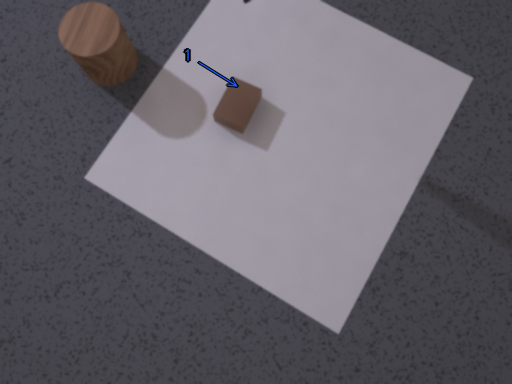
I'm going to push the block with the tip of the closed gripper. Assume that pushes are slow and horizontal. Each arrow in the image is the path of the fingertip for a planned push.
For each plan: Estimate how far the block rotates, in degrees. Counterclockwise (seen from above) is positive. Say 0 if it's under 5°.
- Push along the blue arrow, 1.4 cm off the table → -20
